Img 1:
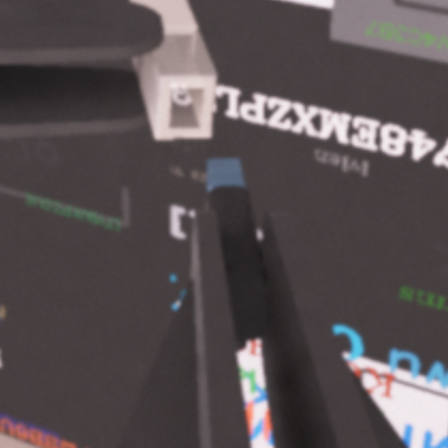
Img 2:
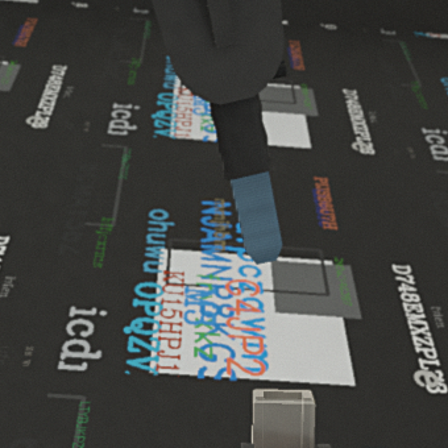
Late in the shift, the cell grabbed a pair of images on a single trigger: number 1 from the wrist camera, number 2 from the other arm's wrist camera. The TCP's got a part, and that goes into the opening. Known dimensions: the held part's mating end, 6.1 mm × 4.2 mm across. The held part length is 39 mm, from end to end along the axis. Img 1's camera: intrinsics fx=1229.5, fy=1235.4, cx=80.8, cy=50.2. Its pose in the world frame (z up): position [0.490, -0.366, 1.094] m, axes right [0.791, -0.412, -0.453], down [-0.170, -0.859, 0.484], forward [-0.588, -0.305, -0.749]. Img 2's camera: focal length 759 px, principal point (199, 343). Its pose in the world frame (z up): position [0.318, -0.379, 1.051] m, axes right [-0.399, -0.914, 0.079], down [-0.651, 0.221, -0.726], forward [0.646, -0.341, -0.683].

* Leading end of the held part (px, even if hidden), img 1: (222, 174)
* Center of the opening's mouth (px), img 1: (186, 108)
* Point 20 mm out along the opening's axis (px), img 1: (212, 182)
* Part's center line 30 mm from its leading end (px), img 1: (236, 271)
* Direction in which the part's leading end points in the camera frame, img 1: [0.06, -0.25, 0.97]
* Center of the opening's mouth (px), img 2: (283, 395)
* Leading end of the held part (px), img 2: (265, 261)
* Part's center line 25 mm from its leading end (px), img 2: (236, 113)
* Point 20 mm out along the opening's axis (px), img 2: (286, 282)
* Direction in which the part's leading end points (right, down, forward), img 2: [0.22, 0.92, 0.32]
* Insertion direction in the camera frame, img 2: [0.00, 0.98, 0.18]
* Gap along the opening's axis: 23.6 mm
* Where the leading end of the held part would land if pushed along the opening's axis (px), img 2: (263, 394)
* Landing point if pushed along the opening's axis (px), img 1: (190, 87)
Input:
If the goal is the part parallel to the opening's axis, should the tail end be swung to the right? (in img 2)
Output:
Yes
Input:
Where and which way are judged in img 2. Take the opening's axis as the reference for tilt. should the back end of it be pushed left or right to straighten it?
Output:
right
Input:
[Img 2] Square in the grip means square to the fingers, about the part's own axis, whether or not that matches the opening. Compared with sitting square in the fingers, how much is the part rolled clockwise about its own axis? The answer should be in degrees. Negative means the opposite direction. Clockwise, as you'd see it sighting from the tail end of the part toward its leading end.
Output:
-3
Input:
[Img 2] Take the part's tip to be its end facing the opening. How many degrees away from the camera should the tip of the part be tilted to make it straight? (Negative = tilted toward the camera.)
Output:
-10°
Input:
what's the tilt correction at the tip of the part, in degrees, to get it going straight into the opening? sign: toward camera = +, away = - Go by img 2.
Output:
+10°
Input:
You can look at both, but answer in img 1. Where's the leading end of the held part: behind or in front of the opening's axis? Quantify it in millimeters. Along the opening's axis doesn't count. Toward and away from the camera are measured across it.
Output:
In front, 3.1 mm
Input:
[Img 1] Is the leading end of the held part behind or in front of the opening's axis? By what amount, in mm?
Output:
In front, 3.1 mm
